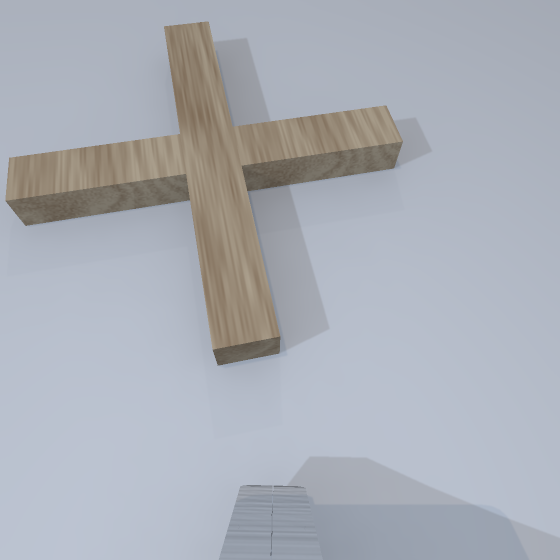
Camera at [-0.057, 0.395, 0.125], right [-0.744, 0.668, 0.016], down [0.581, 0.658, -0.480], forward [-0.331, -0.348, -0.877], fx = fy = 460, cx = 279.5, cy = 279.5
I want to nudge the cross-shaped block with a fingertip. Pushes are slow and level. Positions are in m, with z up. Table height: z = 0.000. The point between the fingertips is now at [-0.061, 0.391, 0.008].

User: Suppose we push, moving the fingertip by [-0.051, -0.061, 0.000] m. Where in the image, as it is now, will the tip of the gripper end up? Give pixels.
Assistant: [264, 221]

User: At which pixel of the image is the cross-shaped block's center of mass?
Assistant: [212, 163]

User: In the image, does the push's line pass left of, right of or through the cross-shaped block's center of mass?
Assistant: Right of it

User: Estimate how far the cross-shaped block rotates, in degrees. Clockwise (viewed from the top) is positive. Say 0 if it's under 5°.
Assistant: -7

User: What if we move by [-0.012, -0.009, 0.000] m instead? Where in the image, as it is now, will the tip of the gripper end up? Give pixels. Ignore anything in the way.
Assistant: [283, 438]
